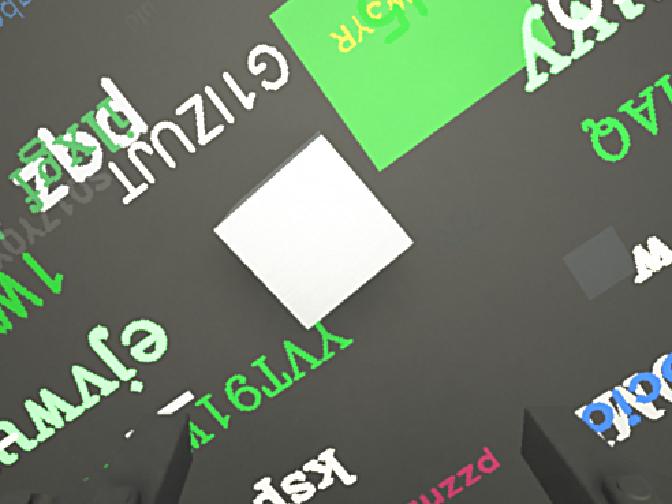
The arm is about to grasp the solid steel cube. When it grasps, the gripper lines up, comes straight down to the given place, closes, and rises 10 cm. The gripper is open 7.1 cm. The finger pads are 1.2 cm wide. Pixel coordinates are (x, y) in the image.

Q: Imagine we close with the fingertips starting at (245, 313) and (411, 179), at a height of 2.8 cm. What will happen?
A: It's held firmly, and lifts cleanly.
